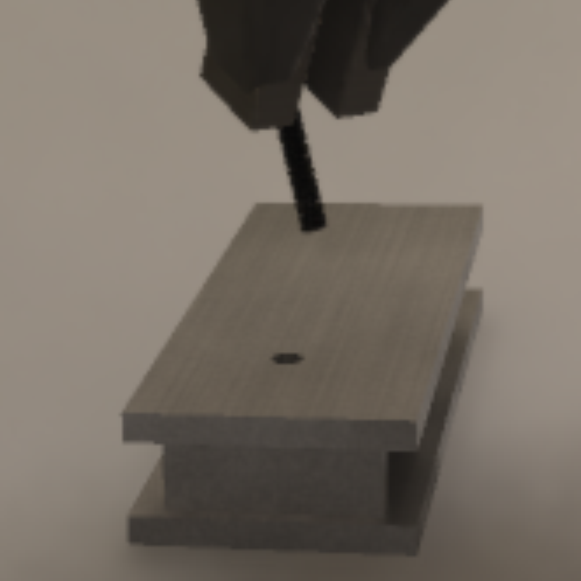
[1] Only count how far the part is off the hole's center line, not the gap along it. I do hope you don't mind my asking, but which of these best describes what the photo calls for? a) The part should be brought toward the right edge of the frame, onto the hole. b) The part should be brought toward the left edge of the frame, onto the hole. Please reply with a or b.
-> b
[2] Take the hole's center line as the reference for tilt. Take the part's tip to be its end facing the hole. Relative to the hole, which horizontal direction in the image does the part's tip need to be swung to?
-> Left
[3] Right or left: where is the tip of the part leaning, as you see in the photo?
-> right
